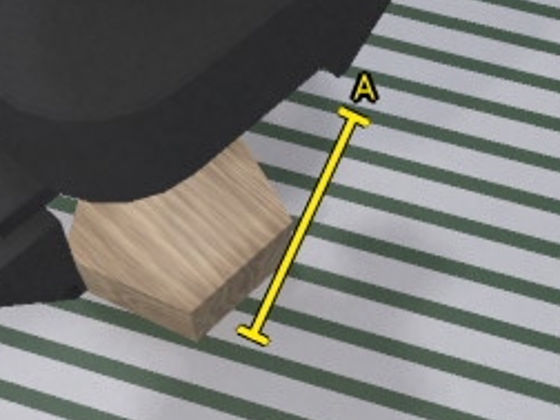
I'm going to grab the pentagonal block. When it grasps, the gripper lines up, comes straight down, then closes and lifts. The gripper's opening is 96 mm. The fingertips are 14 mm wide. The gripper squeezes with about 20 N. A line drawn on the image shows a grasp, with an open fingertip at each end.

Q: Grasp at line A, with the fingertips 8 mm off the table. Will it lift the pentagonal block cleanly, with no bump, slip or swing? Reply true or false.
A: false
